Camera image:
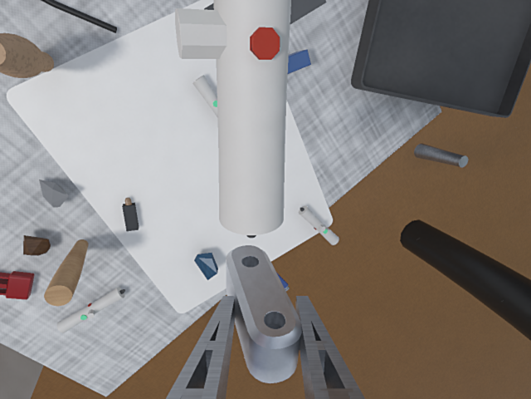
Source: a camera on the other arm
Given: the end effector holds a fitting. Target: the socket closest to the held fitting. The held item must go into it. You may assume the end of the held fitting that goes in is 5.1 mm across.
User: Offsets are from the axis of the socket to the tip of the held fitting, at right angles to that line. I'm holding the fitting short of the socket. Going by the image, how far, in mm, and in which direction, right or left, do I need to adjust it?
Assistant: 7.0 mm, right
